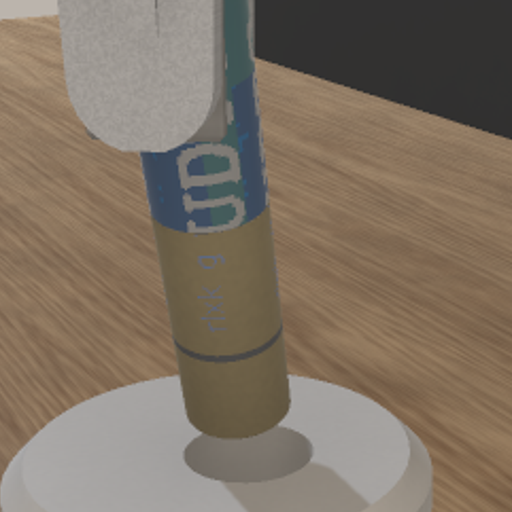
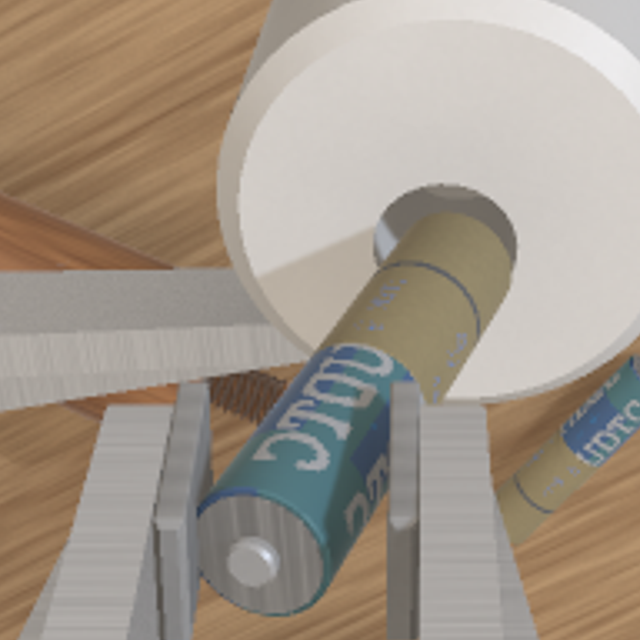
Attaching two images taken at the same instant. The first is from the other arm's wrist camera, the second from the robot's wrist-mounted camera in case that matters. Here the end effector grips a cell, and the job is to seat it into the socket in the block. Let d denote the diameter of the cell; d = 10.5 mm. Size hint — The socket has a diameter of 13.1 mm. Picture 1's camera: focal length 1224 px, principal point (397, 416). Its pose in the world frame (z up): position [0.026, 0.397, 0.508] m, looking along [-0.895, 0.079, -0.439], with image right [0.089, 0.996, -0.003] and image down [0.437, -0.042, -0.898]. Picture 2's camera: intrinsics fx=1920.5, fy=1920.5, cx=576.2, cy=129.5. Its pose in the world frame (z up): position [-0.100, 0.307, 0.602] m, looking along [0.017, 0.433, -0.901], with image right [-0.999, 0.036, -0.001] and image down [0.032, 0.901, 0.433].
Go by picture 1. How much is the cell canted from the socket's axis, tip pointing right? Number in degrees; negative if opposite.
4
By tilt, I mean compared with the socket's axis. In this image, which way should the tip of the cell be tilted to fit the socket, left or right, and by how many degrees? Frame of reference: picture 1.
Left, 4 degrees
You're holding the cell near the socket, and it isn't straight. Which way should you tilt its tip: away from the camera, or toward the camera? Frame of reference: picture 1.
toward
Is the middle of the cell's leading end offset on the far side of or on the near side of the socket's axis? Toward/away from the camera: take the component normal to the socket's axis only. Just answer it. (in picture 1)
far side
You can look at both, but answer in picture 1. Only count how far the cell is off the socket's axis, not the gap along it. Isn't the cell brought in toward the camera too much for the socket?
No
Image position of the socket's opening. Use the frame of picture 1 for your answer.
(248, 451)
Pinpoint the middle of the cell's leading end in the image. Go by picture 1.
(238, 407)
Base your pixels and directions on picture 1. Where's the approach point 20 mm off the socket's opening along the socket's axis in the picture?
(240, 263)
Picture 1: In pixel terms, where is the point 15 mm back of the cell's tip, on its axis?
(221, 284)
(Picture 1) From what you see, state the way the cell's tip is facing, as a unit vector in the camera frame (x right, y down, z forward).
[0.02, 0.76, 0.65]
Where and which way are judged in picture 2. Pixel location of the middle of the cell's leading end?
(456, 264)
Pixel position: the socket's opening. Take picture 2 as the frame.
(445, 247)
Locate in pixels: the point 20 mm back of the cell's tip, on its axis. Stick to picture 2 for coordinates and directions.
(378, 378)
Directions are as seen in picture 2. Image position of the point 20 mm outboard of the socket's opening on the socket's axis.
(430, 372)
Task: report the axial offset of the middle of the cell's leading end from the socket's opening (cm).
0.44
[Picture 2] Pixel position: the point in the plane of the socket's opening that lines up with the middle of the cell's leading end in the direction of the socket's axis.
(458, 239)
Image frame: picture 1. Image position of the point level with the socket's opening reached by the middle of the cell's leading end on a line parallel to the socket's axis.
(240, 446)
